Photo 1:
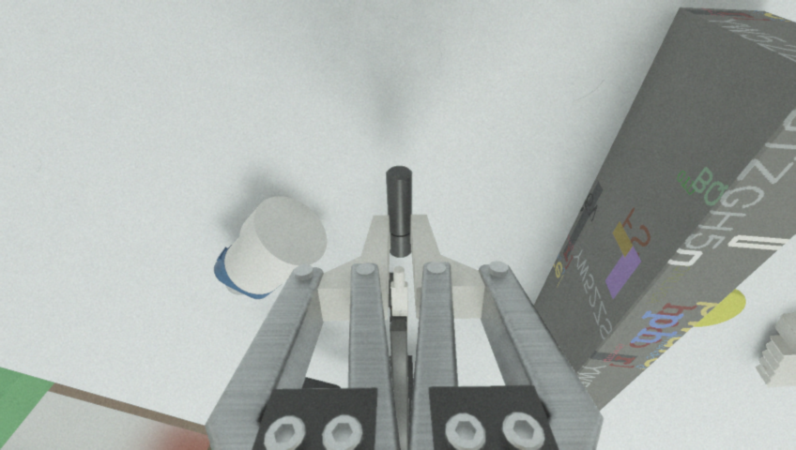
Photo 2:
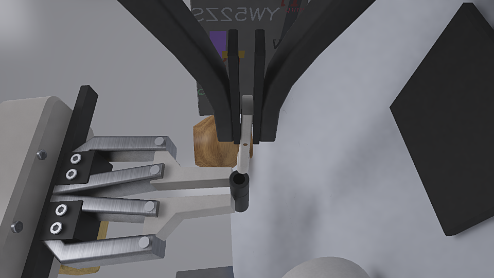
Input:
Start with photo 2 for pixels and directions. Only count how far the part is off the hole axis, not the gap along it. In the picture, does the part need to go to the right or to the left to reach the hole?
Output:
It needs to go to the left.
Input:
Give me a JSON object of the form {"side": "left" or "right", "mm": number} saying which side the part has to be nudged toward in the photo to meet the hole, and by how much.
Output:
{"side": "left", "mm": 1.5}
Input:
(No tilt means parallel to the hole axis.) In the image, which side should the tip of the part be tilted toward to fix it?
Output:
Right
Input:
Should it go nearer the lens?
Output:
No
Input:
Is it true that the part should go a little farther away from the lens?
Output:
Yes
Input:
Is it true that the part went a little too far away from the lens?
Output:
No
